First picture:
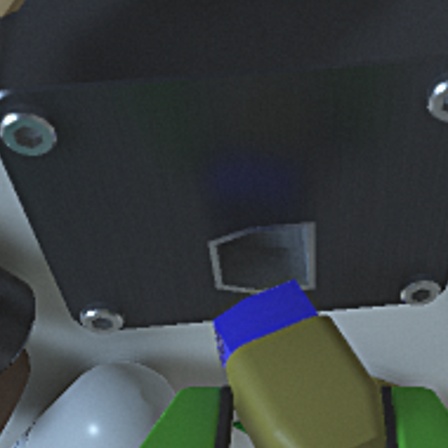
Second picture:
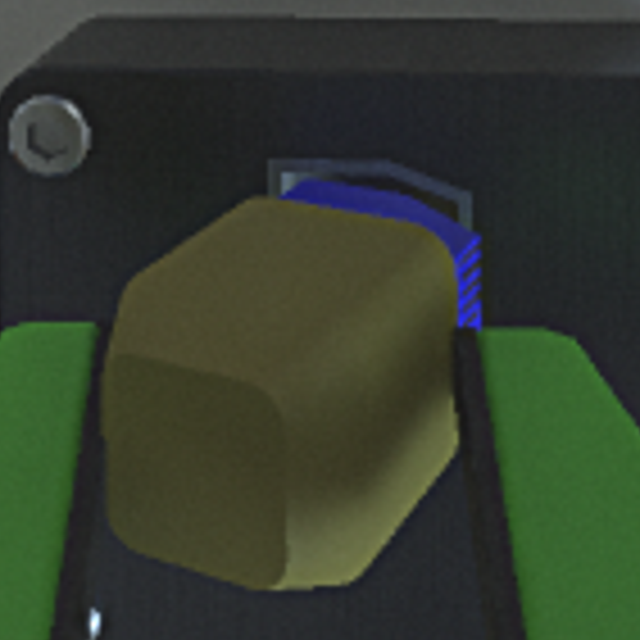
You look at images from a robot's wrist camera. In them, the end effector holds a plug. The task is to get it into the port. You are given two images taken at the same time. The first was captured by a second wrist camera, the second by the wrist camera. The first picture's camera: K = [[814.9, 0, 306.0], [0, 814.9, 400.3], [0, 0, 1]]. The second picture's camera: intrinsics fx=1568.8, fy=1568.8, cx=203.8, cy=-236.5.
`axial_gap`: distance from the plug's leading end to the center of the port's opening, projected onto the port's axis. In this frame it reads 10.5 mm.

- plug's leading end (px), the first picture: (256, 323)
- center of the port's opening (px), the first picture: (263, 261)
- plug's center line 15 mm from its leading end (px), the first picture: (298, 393)
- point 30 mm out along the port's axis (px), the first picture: (279, 423)
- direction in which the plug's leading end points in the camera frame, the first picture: [-0.45, -0.74, 0.49]
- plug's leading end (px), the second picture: (392, 281)
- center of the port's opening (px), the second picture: (370, 261)
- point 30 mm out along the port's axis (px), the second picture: (348, 423)
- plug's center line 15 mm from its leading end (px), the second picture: (304, 364)
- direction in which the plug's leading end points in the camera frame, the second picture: [0.50, -0.08, 0.86]
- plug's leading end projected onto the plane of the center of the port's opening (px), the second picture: (396, 236)
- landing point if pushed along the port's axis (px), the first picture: (251, 271)
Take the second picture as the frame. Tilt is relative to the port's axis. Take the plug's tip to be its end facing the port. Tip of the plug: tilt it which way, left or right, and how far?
21° to the left
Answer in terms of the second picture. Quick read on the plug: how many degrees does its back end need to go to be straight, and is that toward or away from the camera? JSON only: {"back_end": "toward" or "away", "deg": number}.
{"back_end": "toward", "deg": 6}
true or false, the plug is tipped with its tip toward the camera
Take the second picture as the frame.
true
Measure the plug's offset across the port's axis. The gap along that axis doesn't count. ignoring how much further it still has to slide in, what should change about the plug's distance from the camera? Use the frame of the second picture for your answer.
make it farther
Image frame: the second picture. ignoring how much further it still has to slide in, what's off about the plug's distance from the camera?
it's too close
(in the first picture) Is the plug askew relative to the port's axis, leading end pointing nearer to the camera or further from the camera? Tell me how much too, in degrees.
3 degrees further
